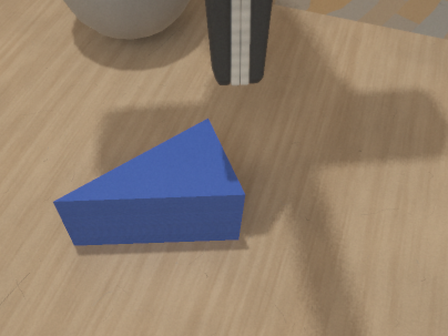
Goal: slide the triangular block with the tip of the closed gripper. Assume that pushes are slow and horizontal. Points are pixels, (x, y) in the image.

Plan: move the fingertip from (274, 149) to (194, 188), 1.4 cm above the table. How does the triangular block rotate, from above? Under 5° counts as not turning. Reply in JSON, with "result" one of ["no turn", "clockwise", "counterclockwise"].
{"result": "no turn"}
